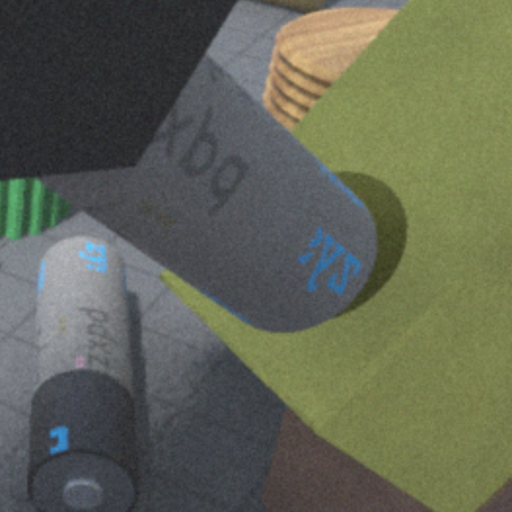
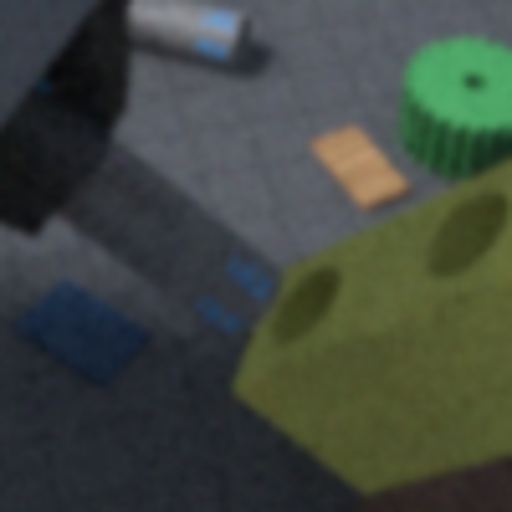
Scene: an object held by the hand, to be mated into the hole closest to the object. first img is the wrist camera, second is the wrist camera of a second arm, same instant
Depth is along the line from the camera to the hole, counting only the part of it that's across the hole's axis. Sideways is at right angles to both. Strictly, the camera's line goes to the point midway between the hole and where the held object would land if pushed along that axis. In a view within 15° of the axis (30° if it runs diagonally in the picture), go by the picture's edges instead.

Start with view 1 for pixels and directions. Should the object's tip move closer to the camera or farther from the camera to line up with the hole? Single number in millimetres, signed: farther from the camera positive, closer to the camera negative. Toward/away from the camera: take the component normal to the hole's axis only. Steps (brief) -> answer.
View 1: tip at x=295, y=257, hole at x=322, y=245
View 2: tip at x=253, y=303, hole at x=305, y=304
Let g be the gap along the axis, d the offset away from view 1's camera, and s the offset downward in view 1
s ≈ 3.0 mm
In view 1 it looks 1.1 mm out along the axis: 0.61 g + 0.8 d - 0.01 s = 1.1
In view 2 it looks 8.3 mm out along the axis: 0.91 g + 0.27 d + 0.33 s = 8.3
Solving: g = 9.8 mm, d = -6.1 mm
=> +6.1
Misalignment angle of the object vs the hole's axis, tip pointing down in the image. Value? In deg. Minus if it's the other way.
0
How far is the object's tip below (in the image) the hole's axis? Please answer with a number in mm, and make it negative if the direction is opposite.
+3.0
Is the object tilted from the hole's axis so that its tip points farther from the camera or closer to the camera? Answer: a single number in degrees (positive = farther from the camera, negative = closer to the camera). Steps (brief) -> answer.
Tip at x=295, y=257
20 mm back along its center line: x=201, y=181
If it were straight, that would be at x=198, y=176
The difference has a component of 5.7 px closer to the camera
At about 7.25 px/mm, that's 5.7 / 7.25 = 0.8 mm
Its tail end leans asin(0.8 / 20) = 2° that way, so its tip points farther from the camera
=> +2
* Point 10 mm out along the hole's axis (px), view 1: x=281, y=209
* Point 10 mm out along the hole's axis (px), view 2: x=271, y=276
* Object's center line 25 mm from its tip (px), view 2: x=158, y=232
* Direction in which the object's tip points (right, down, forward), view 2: [0.70, 0.59, 0.39]
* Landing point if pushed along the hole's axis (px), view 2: x=287, y=331
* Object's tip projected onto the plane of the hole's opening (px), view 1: x=336, y=291
